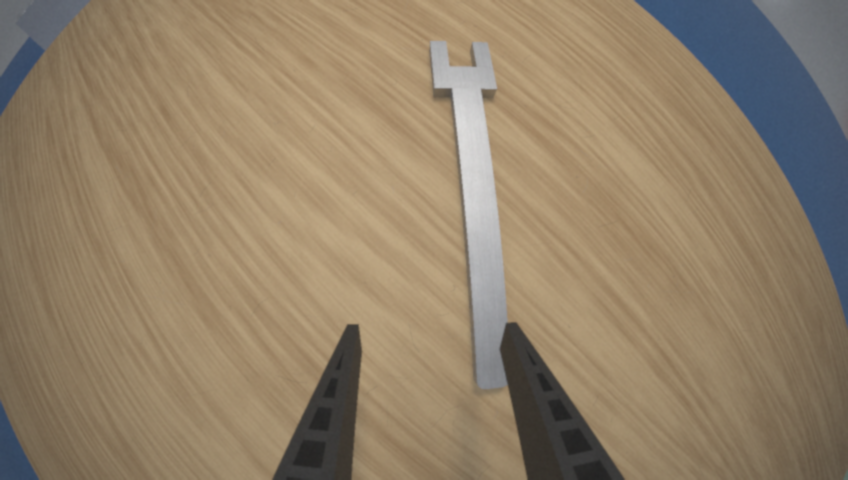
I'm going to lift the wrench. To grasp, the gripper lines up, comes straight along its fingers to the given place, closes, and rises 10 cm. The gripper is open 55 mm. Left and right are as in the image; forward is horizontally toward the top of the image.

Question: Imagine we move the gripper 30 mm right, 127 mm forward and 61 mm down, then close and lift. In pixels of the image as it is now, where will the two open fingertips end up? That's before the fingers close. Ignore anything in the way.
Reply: (427, 121) and (510, 126)

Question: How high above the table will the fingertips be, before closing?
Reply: 11 mm

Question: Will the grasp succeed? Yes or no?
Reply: Yes

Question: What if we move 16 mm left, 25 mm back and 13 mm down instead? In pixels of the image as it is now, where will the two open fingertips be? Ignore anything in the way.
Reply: (328, 389) and (457, 390)

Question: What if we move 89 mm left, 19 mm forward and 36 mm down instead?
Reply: (212, 285) and (304, 290)

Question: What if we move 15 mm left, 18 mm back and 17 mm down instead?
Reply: (332, 372) and (458, 372)
